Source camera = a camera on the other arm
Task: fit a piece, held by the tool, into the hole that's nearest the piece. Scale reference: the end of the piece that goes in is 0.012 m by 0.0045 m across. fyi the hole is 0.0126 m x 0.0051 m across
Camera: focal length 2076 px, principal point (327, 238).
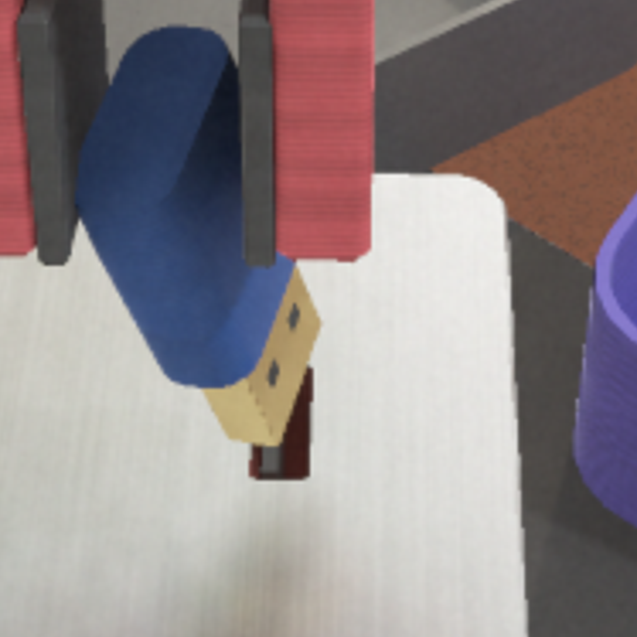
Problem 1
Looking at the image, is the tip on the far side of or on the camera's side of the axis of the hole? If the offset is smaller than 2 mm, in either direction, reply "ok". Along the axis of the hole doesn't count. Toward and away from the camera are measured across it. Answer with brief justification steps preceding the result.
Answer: Tip at (276, 381), hole at (281, 420)
Gap along the axis ≈ 11.5 mm
Pushed straight in, it lands at (279, 468)
Its miss has a component of 47.7 px towards the camera
Scale that way ≈ 9.28 px/mm
Offset = 47.7 / 9.28 = 5.1 mm
So: camera's side
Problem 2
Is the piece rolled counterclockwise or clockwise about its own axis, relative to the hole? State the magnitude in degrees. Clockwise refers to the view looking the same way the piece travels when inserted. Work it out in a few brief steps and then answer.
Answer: Across its tip, its midline runs from (250, 377) to (301, 384)
Matched to the hole, that would run from (249, 384) to (303, 377)
So it's rolled about 17° clockwise
So: clockwise, 17 deg
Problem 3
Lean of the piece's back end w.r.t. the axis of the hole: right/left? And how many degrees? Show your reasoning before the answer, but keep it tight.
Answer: Tip at (276, 381)
30 mm back along its center line: (163, 147)
If it were straight, that would be at (264, 104)
The difference has a component of 102.3 px left
At about 14.43 px/mm, that's 102.3 / 14.43 = 7.1 mm
Its back end leans asin(7.1 / 30) = 14° that way, so its tip points right
So: left, 14 deg
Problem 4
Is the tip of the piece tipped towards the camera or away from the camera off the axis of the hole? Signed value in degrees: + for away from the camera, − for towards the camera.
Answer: 6
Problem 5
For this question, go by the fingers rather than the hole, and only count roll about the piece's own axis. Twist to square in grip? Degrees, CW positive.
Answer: -16°
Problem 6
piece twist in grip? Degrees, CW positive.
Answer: +16°
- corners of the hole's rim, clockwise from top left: (255, 364), (314, 365), (309, 480), (248, 479)
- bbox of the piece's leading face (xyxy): [226, 316, 323, 448]
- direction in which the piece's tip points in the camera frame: [0.24, 0.59, 0.77]
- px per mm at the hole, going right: 11.7
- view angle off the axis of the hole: 39 deg
